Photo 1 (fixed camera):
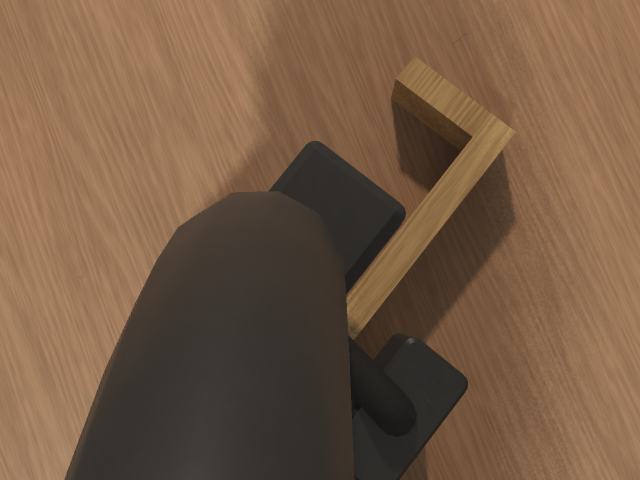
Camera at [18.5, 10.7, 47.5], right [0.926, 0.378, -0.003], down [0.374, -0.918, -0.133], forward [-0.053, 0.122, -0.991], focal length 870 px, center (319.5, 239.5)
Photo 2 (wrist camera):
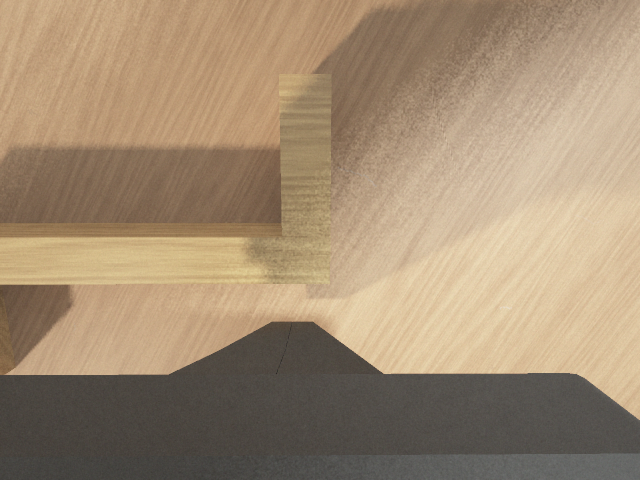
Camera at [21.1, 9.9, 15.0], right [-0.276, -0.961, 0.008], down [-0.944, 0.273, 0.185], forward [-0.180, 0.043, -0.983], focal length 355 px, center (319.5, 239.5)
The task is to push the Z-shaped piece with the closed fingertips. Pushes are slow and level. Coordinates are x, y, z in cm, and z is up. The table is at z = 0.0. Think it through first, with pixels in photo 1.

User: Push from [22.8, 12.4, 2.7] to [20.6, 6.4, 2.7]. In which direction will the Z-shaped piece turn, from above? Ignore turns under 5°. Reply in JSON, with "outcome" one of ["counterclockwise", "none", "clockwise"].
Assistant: Center of mass: [407, 245]
Path: [413, 359] to [330, 453]
Looking along the push, its line passes 4.1 cm left of the center of mass.
Pushing on the left turns it clockwise.
Answer: {"outcome": "clockwise"}
